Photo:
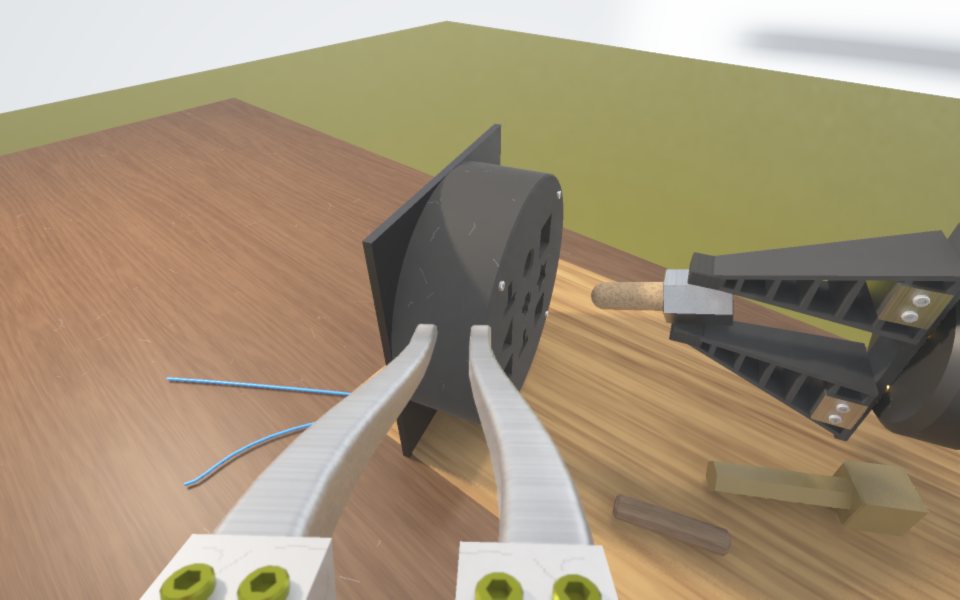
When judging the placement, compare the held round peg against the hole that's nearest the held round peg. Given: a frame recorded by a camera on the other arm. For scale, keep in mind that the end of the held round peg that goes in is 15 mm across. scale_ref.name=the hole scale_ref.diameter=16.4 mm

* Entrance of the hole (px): [529, 264]
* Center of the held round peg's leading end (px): [591, 295]
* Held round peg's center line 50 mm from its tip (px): [689, 296]
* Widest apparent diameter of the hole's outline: 28 px
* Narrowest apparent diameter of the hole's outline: 6 px
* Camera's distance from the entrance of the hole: 28.0 cm
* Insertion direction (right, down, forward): [-0.92, -0.23, 0.31]
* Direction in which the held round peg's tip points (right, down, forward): [-0.88, -0.01, 0.47]
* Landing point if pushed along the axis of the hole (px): [525, 279]
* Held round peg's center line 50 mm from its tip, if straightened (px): [686, 318]
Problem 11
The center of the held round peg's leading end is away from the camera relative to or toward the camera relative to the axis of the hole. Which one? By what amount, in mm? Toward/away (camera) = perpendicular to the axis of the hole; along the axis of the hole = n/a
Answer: Hard to tell from this view: probably between 7.0 mm toward and 4.0 mm away. A closer look or another angle would help.
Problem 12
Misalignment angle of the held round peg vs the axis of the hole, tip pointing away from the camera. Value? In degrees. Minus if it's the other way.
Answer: 9.7
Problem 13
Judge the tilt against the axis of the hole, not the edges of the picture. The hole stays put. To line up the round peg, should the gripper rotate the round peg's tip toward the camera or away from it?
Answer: Rotate the tip 9.7° toward the camera.
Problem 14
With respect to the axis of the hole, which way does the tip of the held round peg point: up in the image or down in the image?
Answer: Down
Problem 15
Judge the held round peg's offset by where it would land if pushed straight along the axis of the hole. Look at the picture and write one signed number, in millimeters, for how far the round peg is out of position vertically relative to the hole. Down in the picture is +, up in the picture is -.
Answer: +9.1 mm
